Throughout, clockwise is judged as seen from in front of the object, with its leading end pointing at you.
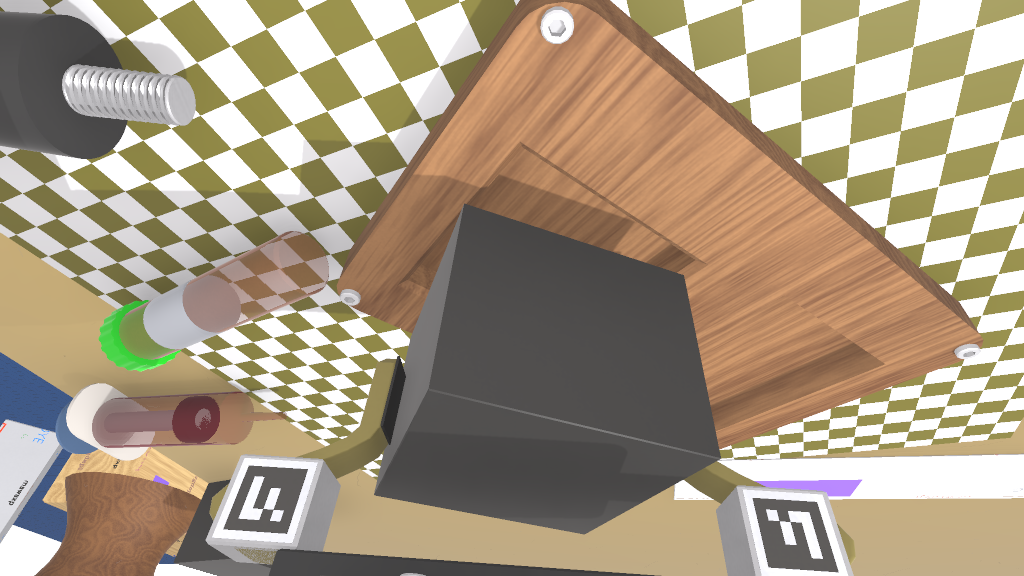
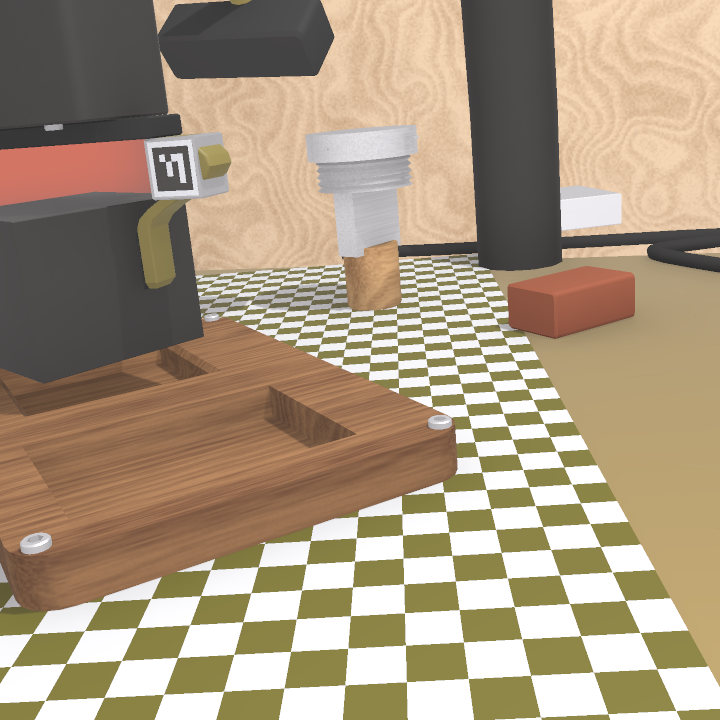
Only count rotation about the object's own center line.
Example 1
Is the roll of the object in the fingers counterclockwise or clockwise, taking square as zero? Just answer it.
counterclockwise

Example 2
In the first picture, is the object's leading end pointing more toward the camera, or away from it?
away

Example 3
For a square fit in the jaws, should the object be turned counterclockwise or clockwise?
clockwise
